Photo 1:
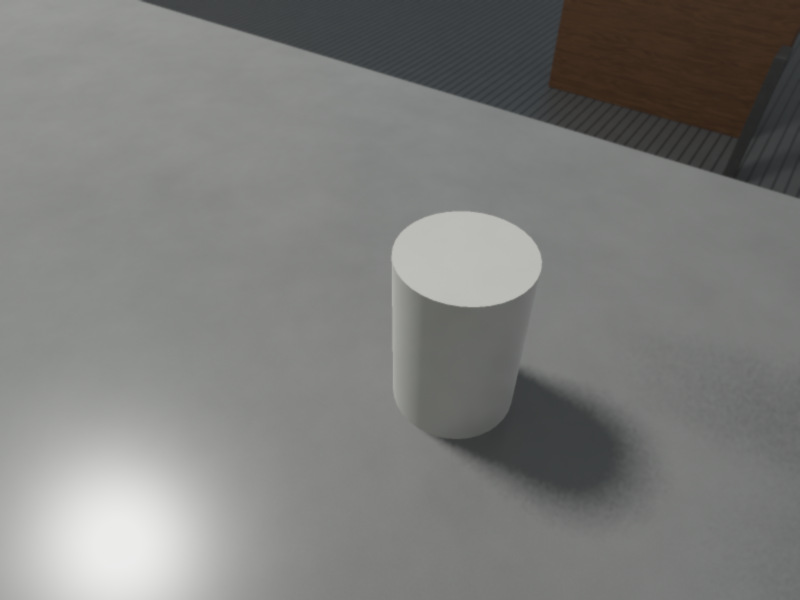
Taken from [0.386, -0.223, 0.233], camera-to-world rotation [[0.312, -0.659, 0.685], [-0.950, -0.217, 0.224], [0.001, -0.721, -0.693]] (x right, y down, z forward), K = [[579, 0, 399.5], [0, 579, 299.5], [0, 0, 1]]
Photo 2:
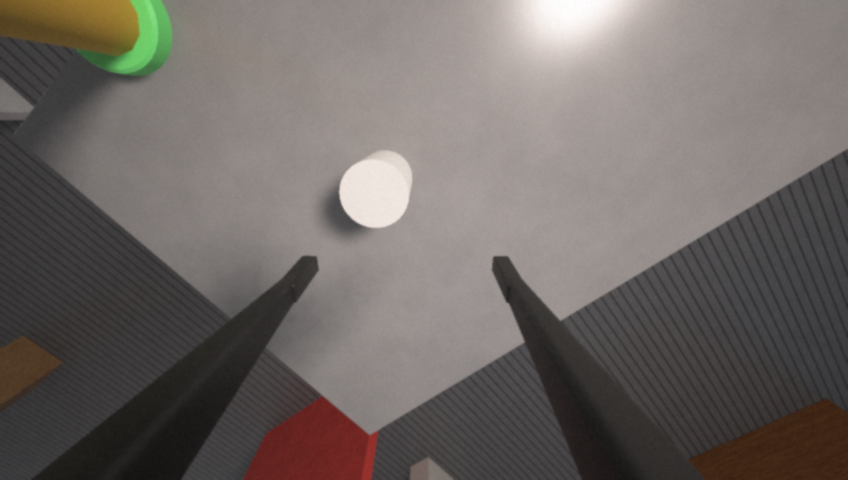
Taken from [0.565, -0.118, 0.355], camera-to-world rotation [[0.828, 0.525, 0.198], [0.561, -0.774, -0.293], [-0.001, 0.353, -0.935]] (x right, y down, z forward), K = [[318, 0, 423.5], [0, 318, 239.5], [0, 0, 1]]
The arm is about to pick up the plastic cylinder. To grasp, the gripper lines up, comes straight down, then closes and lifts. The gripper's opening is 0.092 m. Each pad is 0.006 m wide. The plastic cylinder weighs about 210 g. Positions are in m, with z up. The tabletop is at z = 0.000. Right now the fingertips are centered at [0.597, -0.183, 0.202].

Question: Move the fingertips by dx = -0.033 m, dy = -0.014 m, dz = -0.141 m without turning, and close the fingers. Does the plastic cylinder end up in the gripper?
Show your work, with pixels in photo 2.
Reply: Open fingertips: [326, 193] and [424, 193]
Their height above the table: 0.061 m
Way in: clear.
The fingers overlap it by 0.025 m from their tips.
Width at the pads: 0.058 m
Once gripped, the pads press on it head-on.
Weight: about 210 g
Center of mass: [380, 185], 0.004 m horizontally from the middle of where it's gripped
The pads can hold that.
Answer: Yes.
